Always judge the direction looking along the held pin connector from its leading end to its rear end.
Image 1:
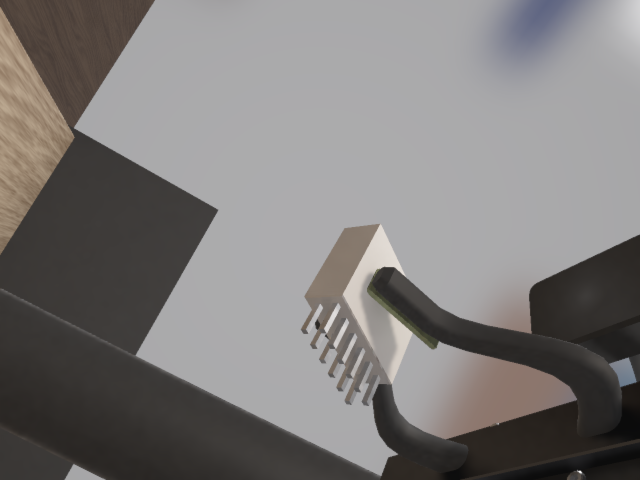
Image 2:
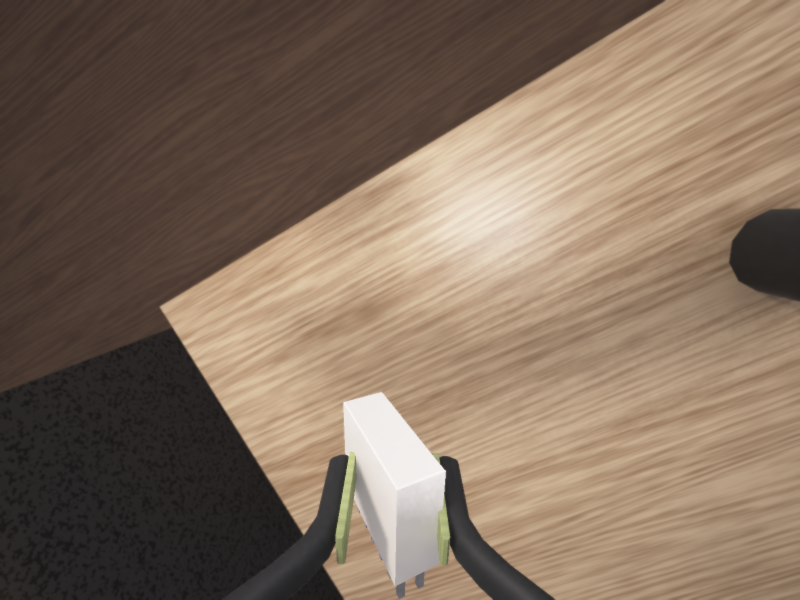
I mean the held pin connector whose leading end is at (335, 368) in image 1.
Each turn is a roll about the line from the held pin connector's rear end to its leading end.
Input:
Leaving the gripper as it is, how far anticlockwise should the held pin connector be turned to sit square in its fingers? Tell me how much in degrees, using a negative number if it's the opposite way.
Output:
27
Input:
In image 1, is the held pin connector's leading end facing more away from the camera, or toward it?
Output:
toward
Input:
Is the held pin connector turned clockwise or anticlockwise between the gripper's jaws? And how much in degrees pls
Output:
clockwise, 27°
